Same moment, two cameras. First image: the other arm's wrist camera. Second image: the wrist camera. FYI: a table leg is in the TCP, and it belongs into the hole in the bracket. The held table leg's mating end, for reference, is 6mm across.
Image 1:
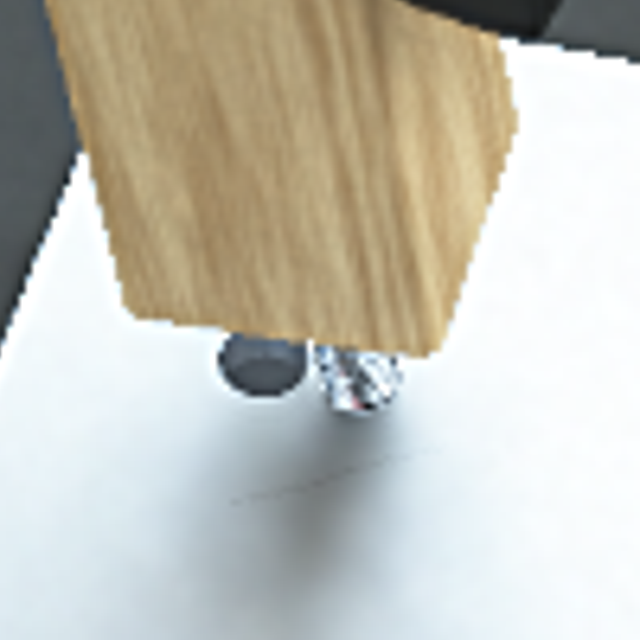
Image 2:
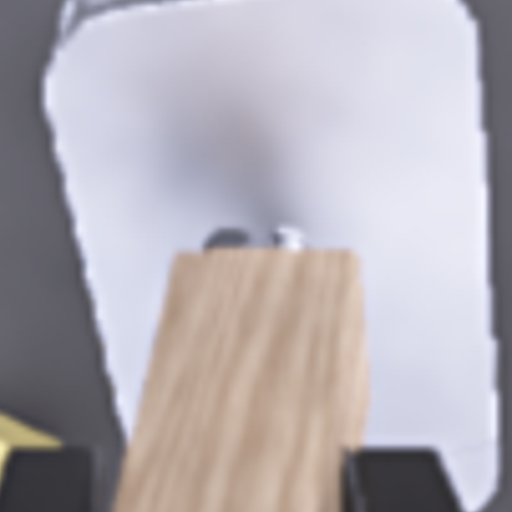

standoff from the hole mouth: 1 mm
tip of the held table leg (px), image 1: [363, 382]
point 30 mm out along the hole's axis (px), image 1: [245, 93]
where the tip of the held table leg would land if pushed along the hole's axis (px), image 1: [363, 387]

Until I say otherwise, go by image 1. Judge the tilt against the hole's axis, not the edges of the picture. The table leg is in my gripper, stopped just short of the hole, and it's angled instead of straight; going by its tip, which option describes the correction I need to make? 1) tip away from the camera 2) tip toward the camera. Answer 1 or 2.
1

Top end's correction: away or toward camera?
toward
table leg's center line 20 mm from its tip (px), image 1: [320, 198]
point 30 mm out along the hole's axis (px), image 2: [235, 397]

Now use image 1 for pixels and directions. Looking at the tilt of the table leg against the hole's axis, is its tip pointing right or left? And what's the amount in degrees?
8° right

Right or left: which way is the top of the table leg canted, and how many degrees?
Left, 8 degrees
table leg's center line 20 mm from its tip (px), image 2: [271, 335]
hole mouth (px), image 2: [229, 248]
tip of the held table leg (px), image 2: [288, 247]
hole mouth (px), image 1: [263, 359]

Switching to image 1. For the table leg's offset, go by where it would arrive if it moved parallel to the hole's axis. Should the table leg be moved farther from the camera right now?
Yes
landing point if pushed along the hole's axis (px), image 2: [288, 245]
